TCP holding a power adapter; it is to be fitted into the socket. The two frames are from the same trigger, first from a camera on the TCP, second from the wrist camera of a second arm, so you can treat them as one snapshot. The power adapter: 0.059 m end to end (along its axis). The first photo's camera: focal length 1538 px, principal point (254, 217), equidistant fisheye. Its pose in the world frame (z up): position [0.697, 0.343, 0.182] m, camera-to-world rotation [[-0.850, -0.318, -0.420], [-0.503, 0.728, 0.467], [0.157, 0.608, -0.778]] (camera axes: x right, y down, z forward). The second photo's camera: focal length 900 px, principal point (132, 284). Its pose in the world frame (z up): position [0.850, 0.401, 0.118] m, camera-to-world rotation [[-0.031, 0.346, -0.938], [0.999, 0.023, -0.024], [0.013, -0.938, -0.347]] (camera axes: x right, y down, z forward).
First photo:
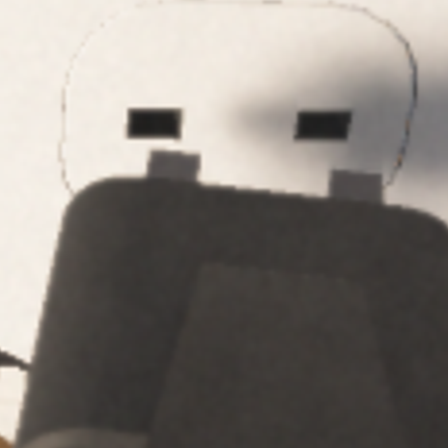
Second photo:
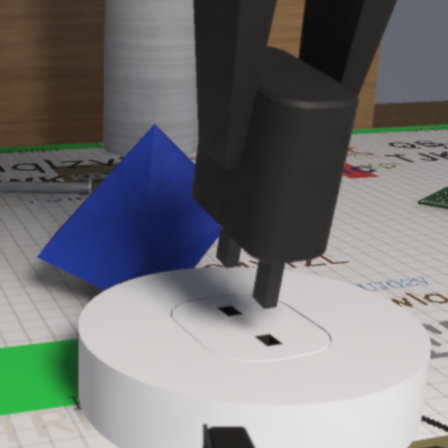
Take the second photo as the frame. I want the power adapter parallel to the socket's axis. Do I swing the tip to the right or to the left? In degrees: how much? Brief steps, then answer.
Tip at (244, 282)
50 mm back along its center line: (274, 106)
If it were straight, that would be at (255, 97)
The difference has a component of 19.4 px to the right
At about 4.06 px/mm, that's 19.4 / 4.06 = 4.8 mm
Its tail end leans asin(4.8 / 50) = 6° that way, so its tip points to the left
Final answer: 6° right
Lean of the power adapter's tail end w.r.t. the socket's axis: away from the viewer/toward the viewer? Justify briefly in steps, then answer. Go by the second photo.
If it were straight, the power adapter would be seen about 70° from end-on
It's seen about 61° from end-on
Its tail end leans 70 - 61 = 9° toward the viewer, so its tip points away from the viewer
Final answer: toward
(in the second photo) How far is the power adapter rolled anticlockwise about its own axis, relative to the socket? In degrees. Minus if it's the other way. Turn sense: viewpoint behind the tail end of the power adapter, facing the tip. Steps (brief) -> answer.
Across its tip, its midline runs from (238, 283) to (251, 281)
Matched to the socket, that would run from (238, 283) to (251, 281)
So it's rolled about 0°
Final answer: 0
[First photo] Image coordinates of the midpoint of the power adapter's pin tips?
(264, 172)
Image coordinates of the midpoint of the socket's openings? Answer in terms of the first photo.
(239, 124)
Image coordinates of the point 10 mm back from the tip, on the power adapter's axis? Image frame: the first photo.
(262, 221)
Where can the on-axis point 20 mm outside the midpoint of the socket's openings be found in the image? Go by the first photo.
(265, 219)
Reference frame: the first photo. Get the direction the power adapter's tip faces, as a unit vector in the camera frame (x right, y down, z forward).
[0.03, -0.60, 0.80]
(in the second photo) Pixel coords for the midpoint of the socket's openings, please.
(248, 324)
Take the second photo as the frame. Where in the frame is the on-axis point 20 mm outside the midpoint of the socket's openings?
(252, 256)
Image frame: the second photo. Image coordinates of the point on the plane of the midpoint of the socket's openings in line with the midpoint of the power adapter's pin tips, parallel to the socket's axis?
(242, 324)
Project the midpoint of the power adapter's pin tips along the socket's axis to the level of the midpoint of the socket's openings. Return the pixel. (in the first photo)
(249, 115)
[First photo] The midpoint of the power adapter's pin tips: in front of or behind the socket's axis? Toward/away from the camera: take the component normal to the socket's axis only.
in front
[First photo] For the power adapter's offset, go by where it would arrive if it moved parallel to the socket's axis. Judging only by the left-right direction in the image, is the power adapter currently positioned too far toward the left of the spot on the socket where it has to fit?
No
